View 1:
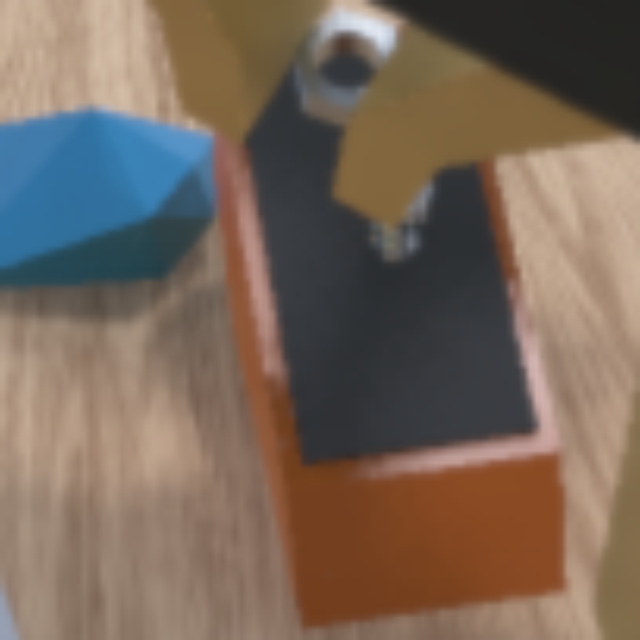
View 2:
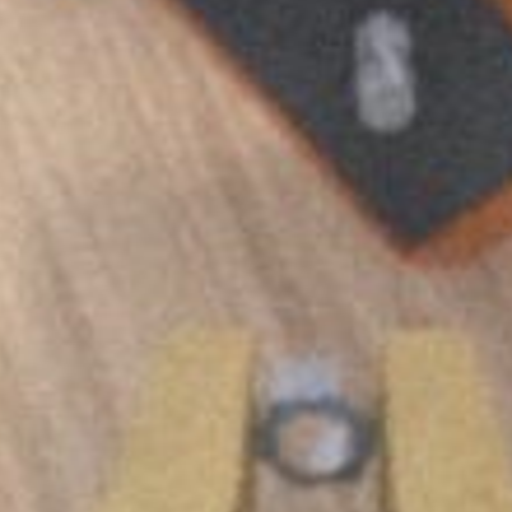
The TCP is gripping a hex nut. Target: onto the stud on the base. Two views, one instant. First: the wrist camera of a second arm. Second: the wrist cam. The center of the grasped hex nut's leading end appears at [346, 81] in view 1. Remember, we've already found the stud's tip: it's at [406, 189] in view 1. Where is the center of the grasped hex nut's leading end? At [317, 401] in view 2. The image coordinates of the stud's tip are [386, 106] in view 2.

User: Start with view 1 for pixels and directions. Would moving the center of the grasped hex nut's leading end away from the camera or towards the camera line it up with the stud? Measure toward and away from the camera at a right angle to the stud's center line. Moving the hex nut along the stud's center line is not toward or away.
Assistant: away

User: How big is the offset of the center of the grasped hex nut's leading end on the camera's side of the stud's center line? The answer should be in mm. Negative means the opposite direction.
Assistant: 5
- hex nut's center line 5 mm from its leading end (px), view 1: [349, 60]
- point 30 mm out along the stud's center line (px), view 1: [433, 90]
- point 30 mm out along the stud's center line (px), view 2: [395, 260]
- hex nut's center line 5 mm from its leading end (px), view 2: [315, 442]
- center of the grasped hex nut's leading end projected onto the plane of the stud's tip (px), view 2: [325, 167]
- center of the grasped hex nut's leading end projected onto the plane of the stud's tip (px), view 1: [326, 215]

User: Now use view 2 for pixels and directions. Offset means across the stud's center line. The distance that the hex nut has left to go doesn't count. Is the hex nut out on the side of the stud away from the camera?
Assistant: Yes

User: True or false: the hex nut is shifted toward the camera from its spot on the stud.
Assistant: False

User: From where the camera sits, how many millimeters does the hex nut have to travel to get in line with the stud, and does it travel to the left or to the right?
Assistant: 7 mm, to the right

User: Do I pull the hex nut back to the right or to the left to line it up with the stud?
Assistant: right
